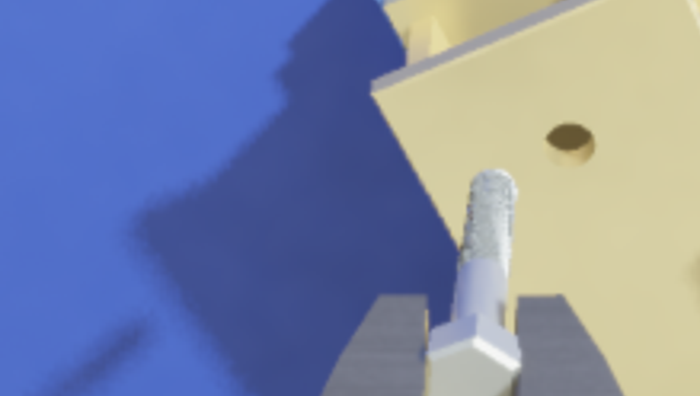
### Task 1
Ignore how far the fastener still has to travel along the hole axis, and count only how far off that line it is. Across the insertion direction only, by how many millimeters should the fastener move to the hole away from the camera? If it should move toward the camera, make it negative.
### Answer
+2 mm

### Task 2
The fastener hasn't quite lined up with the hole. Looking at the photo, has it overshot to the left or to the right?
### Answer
It has overshot to the left.

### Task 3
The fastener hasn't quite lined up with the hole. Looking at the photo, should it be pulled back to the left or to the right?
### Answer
It should be pulled back to the right.

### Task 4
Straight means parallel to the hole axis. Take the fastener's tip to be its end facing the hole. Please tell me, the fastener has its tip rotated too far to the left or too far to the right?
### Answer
Too far to the right.

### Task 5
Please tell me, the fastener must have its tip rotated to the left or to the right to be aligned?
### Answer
To the left.

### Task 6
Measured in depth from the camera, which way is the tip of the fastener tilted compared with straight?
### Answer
Away from the camera

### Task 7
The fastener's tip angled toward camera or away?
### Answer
away

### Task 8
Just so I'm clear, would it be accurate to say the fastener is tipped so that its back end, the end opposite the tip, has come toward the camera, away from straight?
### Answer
Yes
